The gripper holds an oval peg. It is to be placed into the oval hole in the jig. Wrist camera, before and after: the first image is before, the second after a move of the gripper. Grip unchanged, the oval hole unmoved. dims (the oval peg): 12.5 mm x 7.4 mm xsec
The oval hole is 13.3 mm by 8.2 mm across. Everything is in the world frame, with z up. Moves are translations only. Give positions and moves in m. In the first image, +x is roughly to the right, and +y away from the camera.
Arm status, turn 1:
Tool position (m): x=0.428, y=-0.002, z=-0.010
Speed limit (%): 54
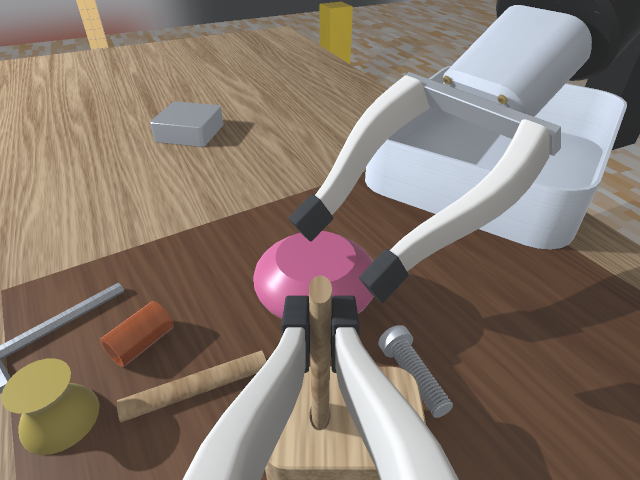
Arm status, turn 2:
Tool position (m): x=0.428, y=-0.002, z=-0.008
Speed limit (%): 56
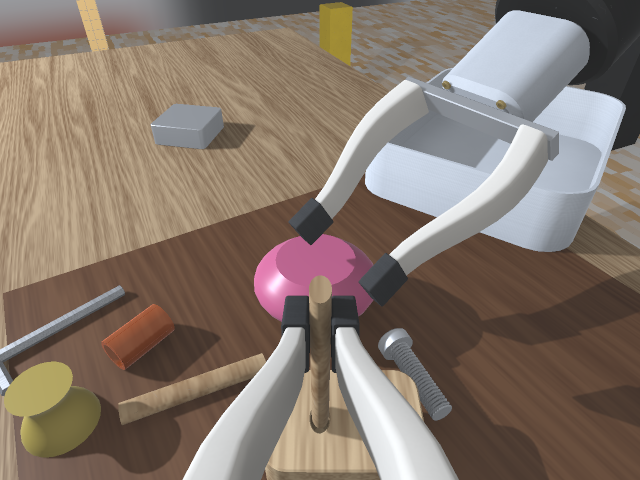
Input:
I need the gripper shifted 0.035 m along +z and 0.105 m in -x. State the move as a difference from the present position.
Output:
x=-0.105, y=0.000, z=0.035
